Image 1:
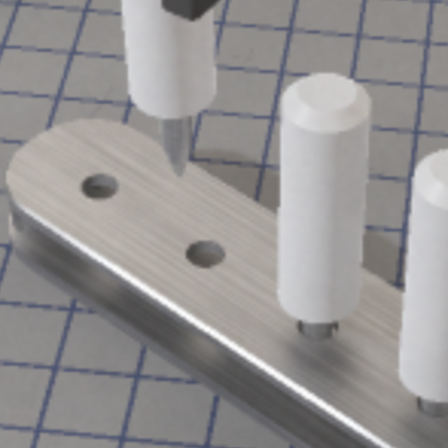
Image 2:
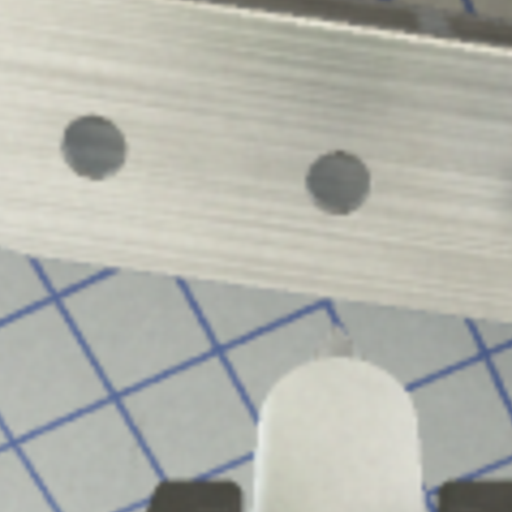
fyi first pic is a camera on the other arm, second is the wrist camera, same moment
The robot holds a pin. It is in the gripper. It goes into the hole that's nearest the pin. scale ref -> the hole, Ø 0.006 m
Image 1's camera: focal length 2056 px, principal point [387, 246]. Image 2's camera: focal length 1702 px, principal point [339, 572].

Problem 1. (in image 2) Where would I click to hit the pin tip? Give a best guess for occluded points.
[337, 329]
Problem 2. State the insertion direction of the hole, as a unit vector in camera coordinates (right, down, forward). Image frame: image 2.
[0.00, -0.51, 0.86]
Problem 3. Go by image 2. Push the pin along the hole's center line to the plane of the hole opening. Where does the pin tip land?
[337, 246]
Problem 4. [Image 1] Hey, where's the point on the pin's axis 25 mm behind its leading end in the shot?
[170, 45]
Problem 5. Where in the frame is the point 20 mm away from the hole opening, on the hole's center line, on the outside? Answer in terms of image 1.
[203, 155]
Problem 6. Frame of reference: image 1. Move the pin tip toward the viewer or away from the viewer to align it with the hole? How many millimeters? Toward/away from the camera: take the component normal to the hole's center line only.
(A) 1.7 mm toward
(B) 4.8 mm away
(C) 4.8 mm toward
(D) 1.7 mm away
B
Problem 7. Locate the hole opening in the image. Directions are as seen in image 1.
[205, 254]
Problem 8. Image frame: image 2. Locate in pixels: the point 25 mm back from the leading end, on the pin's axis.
[338, 483]
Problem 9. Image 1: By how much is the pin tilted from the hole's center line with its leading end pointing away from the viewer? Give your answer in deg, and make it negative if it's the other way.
+3
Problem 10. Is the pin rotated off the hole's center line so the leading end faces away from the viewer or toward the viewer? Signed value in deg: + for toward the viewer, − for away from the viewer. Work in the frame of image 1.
-3
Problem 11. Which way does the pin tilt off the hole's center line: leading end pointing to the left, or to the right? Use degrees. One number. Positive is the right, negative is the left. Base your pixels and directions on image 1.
+2
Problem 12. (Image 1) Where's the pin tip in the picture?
[179, 176]
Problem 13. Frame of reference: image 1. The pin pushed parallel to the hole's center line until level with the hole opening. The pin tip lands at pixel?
[182, 277]
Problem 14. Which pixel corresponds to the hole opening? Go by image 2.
[338, 183]
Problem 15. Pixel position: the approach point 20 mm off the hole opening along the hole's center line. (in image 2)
[338, 259]
